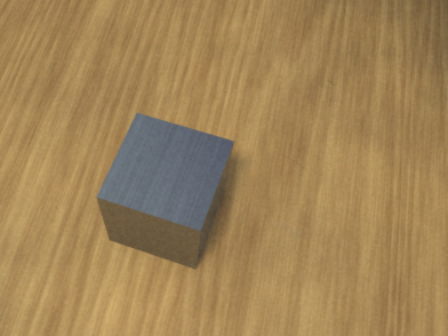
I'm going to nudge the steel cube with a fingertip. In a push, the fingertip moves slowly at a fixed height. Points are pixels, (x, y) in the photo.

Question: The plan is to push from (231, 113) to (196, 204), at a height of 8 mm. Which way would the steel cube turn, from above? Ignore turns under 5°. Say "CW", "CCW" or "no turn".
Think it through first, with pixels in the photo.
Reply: In the photo, it goes mostly down.
The center of mass is at (167, 194). Projected to the push's height, it's at (167, 206).
The push's line passes right of the center of mass.
Pushing down, right of the center of mass, turns it clockwise.
Answer: CW
